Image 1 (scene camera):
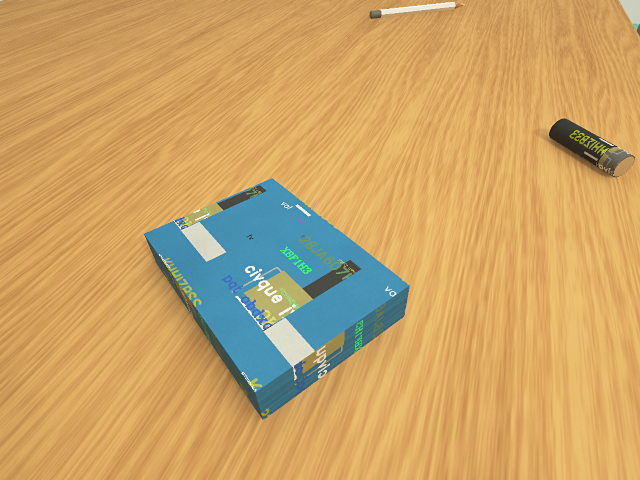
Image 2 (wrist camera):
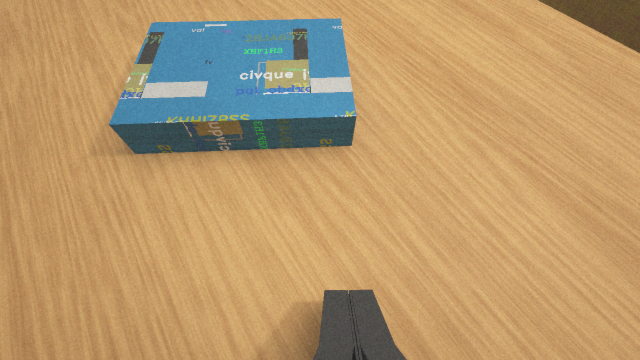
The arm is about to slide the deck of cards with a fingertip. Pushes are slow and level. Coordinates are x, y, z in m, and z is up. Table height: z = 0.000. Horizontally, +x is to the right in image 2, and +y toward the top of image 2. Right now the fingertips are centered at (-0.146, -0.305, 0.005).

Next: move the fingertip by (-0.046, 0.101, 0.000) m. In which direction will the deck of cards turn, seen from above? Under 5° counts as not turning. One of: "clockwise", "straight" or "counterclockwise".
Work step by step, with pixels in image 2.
The push goes from (347, 305) to (244, 84).
In image 2, it goes mostly up.
The center of mass is at (246, 80). Projected to the push's height, it's at (248, 87).
The push's line passes through the center of mass.
Pushing up, through the center of mass, slides it with almost no turn.
Answer: straight
